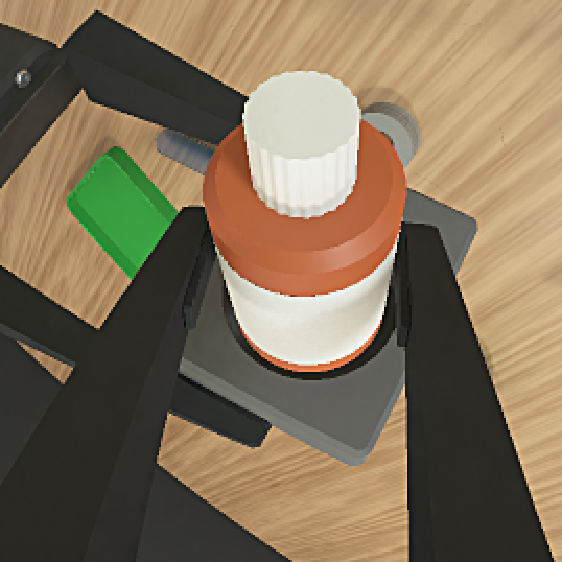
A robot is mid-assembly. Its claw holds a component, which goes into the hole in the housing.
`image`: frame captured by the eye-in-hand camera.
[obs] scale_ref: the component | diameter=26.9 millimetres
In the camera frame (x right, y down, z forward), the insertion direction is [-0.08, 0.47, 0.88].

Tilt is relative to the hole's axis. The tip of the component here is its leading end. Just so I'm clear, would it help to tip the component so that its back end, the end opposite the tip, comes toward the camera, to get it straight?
Yes
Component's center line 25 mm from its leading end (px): [306, 238]
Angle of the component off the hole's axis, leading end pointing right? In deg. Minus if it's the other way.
1
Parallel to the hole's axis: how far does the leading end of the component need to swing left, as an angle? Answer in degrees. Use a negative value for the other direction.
1
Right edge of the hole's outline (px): [401, 292]
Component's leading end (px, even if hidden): [310, 306]
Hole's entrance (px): [312, 292]
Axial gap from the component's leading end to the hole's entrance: 11 mm
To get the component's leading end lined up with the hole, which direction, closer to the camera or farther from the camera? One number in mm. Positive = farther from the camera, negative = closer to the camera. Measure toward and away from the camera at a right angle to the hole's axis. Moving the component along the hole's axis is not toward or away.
7
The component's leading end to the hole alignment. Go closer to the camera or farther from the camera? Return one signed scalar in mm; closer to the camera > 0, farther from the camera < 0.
-7
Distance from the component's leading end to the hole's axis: 7 mm
